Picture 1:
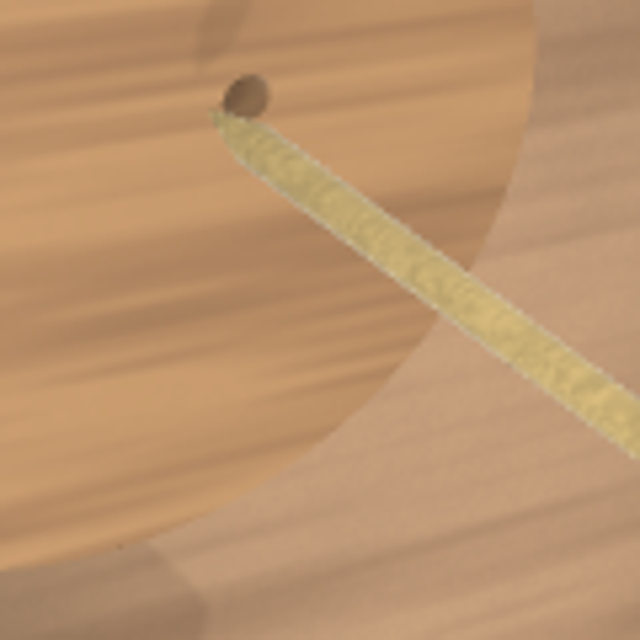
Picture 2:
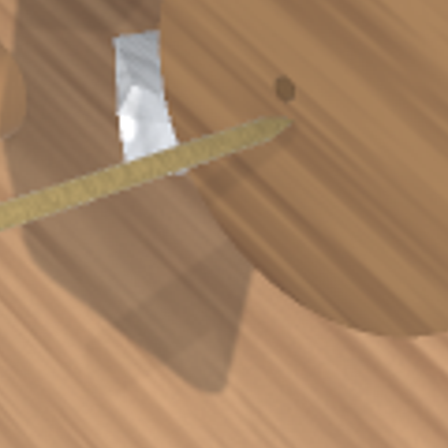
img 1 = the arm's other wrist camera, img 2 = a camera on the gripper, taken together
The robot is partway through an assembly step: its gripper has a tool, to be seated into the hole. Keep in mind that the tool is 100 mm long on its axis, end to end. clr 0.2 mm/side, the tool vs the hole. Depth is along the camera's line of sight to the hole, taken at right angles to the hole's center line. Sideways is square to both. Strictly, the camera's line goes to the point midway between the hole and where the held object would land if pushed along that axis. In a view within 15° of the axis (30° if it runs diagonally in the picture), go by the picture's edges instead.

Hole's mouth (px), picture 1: (246,99)
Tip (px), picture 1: (211,112)
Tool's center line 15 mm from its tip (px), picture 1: (425,271)
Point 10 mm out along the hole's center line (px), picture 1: (371,199)
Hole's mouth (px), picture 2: (284,89)
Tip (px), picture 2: (292,120)
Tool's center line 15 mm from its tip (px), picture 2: (163,163)
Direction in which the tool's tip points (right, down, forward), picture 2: [0.77, -0.24, 0.59]
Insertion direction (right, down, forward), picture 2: [0.73, -0.30, 0.61]
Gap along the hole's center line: 1.8 mm
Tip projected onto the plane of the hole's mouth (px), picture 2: (305,114)
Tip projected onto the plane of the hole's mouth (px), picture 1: (190,95)
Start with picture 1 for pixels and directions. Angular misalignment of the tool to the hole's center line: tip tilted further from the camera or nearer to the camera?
Nearer
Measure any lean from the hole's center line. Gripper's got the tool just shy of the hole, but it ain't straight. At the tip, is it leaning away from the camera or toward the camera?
Toward
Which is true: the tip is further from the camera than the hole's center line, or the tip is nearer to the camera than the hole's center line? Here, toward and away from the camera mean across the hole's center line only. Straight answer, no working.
Nearer
